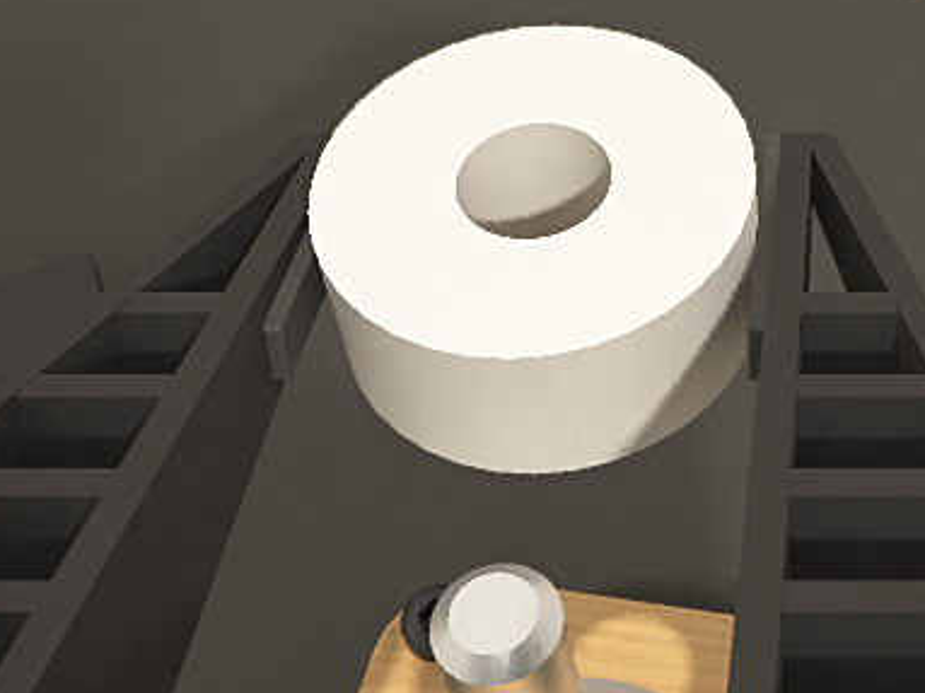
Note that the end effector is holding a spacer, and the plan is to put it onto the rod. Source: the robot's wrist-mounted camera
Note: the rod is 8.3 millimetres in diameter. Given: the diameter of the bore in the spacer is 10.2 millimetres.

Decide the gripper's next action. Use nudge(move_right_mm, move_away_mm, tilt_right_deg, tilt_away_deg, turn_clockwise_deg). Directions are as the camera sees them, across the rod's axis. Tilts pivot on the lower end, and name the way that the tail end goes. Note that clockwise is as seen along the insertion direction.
nudge(-8.6, -21.7, -1, -2, 0)
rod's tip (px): (493, 613)
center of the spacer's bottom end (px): (556, 300)
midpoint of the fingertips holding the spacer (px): (568, 158)
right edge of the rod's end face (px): (537, 600)
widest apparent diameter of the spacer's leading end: 420 px
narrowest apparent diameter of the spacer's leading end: 321 px
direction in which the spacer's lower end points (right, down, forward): [0.00, 0.70, 0.71]
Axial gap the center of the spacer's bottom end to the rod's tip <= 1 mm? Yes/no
yes
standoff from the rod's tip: 0.8 mm
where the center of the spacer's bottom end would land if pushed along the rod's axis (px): (557, 306)
